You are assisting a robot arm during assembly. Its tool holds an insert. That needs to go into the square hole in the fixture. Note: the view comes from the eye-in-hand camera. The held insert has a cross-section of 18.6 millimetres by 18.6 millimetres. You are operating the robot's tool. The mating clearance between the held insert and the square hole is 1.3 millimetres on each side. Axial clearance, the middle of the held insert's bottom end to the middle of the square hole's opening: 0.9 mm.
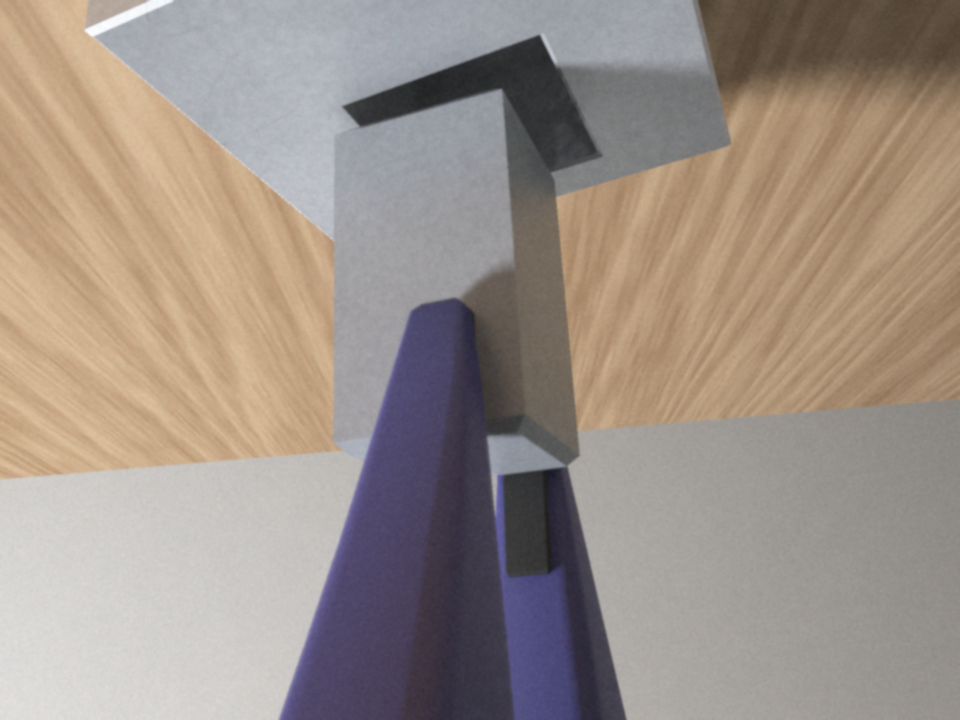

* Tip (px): (450, 149)
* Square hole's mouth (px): (480, 133)
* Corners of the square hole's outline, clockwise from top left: (347, 107), (540, 37), (598, 155), (434, 205)
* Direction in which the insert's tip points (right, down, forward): [-0.05, -0.94, 0.33]
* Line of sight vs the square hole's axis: 52.7 degrees
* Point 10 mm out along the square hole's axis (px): (488, 210)
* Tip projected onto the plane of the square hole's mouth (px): (449, 142)
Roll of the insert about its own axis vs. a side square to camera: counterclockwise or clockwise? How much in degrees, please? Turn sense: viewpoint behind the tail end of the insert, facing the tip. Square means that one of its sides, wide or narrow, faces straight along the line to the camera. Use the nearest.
21.1 degrees counterclockwise
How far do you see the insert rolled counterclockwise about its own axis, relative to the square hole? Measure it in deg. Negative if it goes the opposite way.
-1.6
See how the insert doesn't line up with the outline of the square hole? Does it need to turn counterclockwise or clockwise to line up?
counterclockwise
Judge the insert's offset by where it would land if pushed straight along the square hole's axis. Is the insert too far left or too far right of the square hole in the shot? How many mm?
Left, 4 mm
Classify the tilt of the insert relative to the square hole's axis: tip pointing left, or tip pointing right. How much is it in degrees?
1.9 degrees right
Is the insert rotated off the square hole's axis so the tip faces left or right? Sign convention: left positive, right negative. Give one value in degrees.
-1.9
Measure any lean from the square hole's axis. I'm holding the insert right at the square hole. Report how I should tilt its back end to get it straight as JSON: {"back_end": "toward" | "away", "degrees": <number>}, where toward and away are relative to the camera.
{"back_end": "toward", "degrees": 3.4}
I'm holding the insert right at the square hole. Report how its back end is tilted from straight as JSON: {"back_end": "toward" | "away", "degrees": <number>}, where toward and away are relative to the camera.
{"back_end": "away", "degrees": 3.4}
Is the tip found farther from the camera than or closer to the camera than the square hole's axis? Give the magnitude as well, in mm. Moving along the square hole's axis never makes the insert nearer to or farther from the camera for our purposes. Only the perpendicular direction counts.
1 mm farther
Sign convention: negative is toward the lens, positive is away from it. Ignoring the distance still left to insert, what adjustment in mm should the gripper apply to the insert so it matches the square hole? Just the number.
-1
